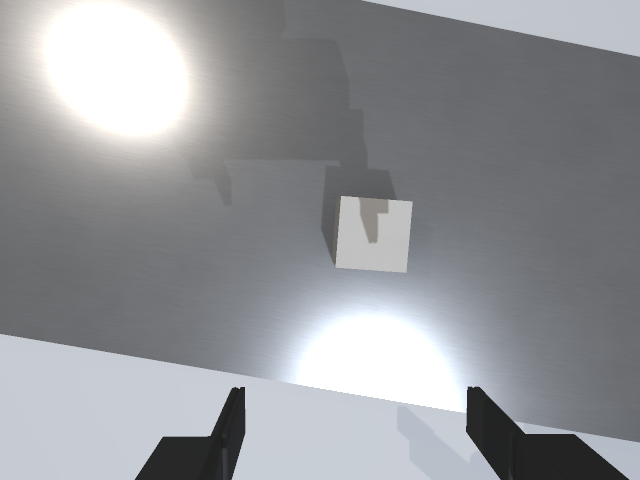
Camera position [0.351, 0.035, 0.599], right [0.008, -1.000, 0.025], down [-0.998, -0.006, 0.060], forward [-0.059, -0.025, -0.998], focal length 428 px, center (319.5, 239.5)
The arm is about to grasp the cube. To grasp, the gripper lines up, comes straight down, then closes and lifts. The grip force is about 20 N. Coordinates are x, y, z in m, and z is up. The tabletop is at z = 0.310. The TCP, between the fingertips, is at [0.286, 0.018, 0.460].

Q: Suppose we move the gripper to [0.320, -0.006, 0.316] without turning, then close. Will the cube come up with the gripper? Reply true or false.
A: true
